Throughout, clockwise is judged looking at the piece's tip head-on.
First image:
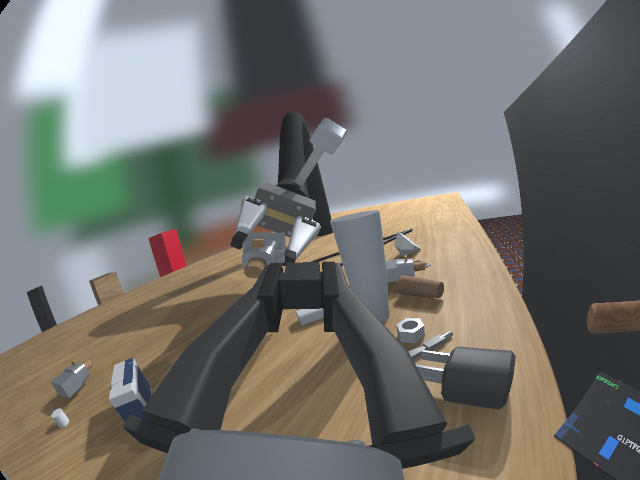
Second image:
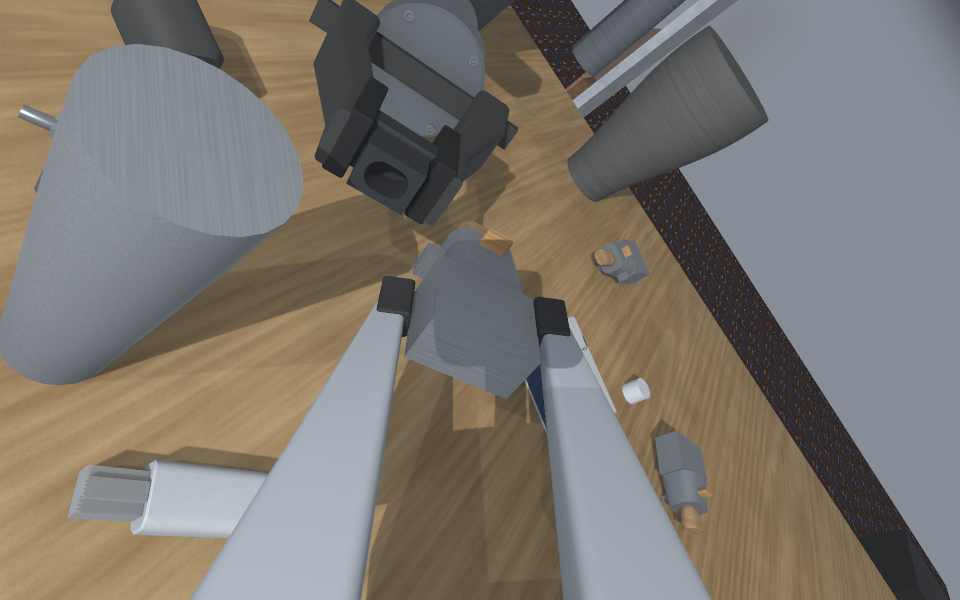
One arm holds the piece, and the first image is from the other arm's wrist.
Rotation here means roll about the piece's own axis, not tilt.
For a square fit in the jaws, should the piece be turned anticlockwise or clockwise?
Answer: clockwise
